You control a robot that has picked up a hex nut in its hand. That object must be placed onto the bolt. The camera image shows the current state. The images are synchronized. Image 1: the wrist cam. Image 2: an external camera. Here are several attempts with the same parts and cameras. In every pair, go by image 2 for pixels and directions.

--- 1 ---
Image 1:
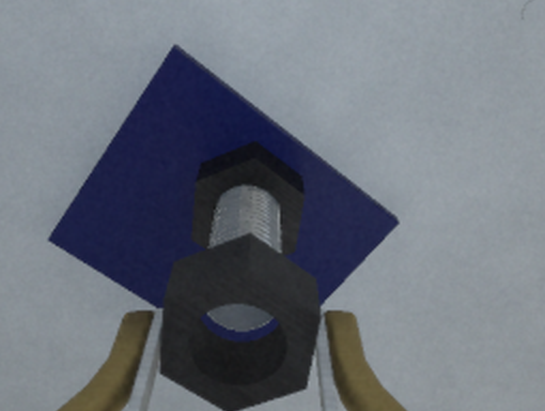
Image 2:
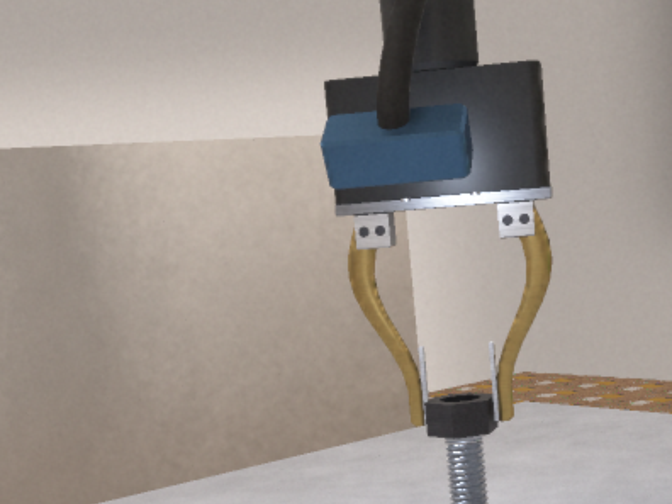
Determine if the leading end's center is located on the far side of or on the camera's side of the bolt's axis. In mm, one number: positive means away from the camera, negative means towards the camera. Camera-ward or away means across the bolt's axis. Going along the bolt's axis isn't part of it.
0.1

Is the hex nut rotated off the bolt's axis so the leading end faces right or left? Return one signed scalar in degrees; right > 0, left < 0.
0

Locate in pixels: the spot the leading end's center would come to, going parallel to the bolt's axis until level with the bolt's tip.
(463, 437)

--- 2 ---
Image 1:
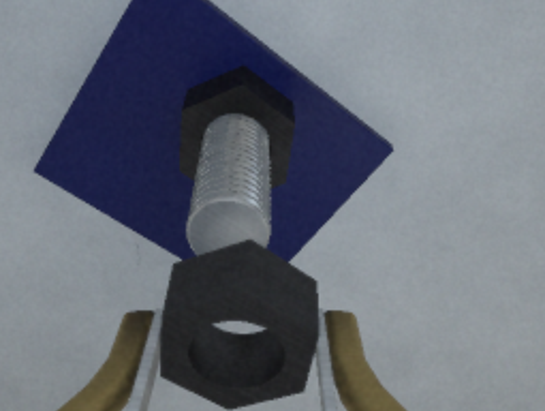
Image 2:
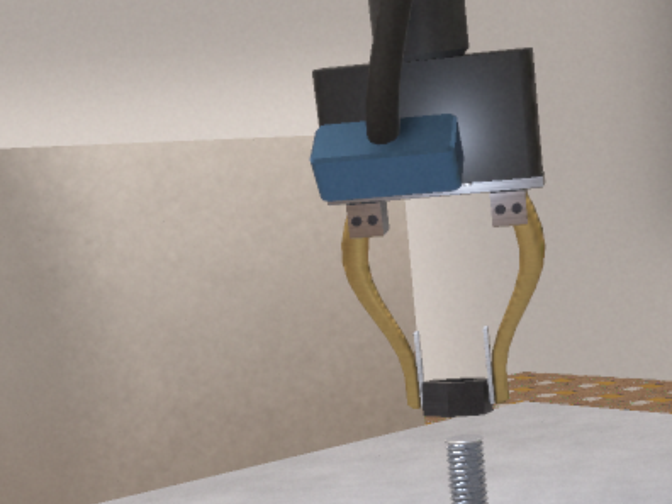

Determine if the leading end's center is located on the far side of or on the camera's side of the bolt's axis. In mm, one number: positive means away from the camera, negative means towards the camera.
11.8

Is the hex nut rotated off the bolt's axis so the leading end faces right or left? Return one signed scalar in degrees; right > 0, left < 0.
-2

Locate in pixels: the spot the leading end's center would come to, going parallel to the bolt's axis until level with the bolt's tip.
(460, 433)

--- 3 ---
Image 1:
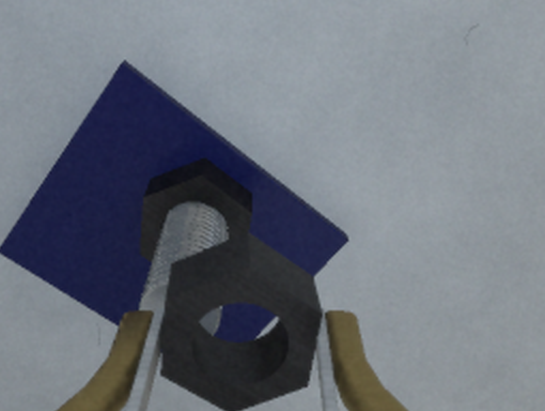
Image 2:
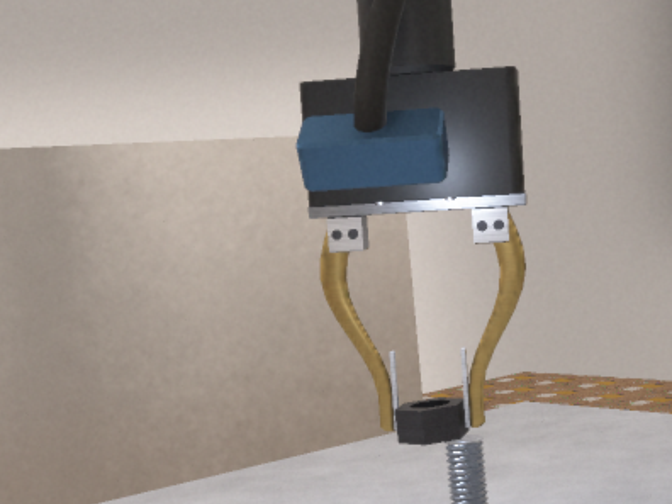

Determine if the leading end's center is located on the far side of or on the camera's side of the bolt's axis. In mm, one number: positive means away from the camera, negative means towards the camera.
-2.5

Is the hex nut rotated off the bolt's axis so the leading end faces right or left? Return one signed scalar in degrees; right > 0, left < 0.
2

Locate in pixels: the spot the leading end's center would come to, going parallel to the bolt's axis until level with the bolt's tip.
(434, 441)
